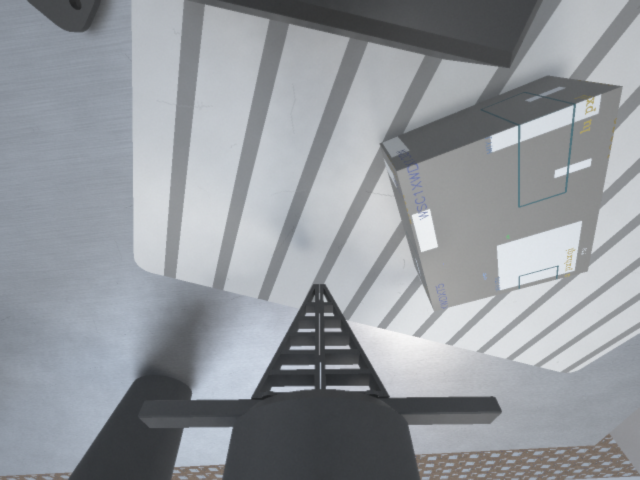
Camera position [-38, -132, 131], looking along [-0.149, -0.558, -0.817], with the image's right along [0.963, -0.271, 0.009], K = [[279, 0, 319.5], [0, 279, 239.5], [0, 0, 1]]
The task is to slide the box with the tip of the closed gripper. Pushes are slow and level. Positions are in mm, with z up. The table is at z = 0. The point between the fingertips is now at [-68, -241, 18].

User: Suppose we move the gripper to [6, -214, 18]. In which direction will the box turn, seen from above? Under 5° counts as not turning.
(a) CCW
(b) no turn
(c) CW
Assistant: b

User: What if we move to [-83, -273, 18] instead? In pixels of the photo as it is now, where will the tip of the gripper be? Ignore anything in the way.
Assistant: [310, 326]
